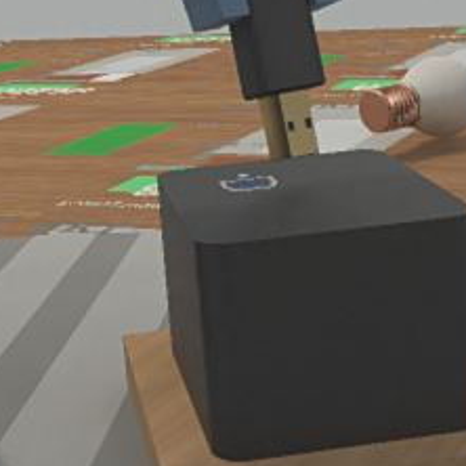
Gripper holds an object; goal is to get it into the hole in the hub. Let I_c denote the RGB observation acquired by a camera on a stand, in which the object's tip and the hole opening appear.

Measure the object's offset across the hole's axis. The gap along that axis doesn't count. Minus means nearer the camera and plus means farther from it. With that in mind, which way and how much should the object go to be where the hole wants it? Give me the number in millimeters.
+4 mm

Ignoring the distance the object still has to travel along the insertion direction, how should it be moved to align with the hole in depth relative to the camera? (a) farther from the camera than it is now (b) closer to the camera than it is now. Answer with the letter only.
a

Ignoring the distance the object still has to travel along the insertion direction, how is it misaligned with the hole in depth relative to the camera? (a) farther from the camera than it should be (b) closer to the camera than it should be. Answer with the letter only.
b

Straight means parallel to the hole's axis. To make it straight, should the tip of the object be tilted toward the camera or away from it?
The tip should be tilted 11° away from the camera.

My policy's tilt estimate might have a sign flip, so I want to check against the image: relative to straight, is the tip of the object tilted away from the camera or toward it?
The tip is tilted toward the camera.

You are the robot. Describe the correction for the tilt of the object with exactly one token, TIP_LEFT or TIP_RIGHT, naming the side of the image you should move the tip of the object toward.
TIP_LEFT

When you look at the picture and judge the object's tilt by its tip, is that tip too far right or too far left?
The tip is too far right.

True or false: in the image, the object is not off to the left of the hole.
True
